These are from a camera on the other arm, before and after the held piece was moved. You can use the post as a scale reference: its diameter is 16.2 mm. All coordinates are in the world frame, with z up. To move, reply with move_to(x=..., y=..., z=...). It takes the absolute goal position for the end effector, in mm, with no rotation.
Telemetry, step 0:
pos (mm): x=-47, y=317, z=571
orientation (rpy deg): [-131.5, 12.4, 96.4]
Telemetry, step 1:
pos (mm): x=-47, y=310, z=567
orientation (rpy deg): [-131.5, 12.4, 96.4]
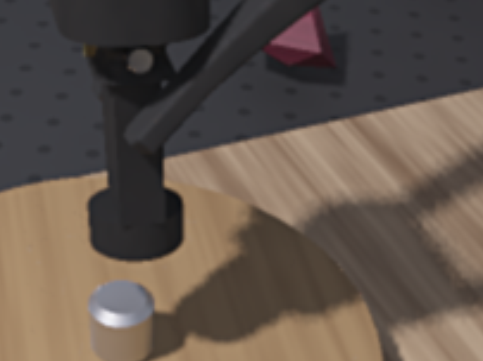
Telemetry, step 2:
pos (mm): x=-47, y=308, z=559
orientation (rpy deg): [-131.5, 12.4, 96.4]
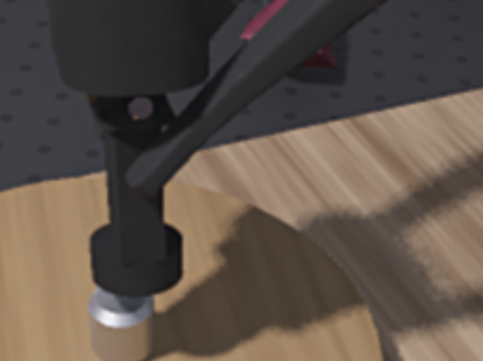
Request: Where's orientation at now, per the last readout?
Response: [-131.5, 12.4, 96.4]
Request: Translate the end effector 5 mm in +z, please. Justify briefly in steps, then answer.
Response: Now at x=-47, y=308, z=559
Move by x=0, y=0, z=5
x: -47 + 0 = -47
y: 308 + 0 = 308
z: 559 + 5 = 564
=> move_to(x=-47, y=308, z=564)
